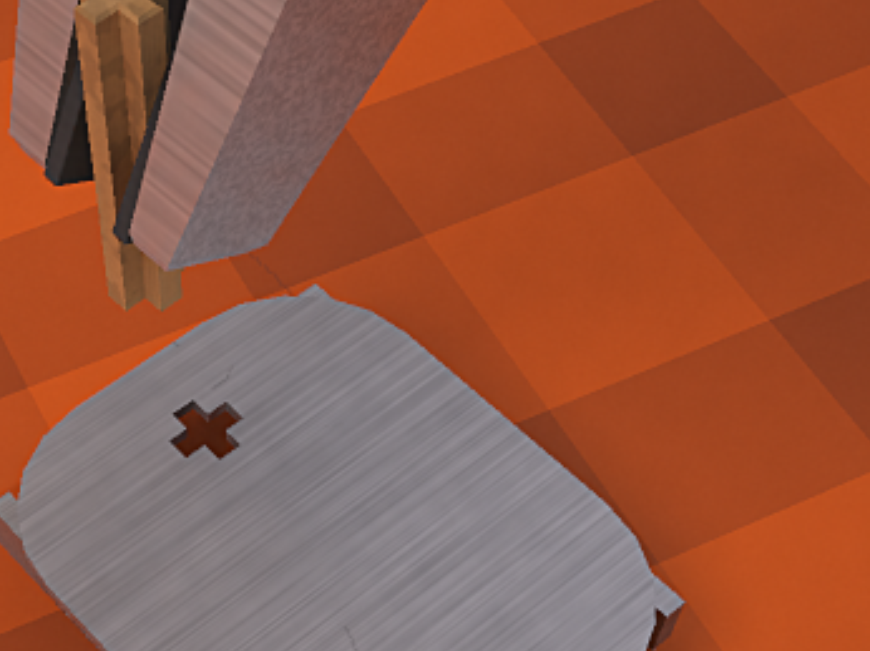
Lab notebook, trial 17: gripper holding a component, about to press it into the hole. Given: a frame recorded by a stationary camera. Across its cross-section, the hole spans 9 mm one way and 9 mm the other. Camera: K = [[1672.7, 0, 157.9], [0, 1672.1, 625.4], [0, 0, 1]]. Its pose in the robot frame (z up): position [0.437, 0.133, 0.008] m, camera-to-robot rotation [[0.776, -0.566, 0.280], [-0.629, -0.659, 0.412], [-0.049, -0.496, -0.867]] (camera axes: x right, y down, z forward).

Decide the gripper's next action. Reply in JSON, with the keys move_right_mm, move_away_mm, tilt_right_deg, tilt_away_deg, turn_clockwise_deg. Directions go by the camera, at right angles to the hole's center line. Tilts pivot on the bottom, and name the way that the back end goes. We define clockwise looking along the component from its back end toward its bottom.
{"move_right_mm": 5.9, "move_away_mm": -8.5, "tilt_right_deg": 0, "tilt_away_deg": 0, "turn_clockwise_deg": 2}
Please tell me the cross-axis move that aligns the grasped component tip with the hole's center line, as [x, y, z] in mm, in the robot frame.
[-0.3, -10.3, 0.0]
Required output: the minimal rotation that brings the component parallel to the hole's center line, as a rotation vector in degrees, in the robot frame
[0, 0, 0]
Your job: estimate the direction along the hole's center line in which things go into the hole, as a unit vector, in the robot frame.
[0.00, 0.00, -1.00]
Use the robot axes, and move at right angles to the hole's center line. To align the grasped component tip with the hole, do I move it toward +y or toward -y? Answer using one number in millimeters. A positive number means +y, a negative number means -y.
-10.3
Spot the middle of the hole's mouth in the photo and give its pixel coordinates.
[206, 429]
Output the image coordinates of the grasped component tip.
[146, 285]
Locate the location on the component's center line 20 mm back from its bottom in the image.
[135, 156]
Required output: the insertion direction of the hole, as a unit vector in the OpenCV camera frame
[0.05, 0.50, 0.87]
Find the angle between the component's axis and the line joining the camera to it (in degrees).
41
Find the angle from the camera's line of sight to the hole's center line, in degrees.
36
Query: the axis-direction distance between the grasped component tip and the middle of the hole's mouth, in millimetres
16.8
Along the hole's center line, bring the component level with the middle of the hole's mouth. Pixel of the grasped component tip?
[154, 377]
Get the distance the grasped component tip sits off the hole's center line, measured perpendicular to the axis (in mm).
10.3
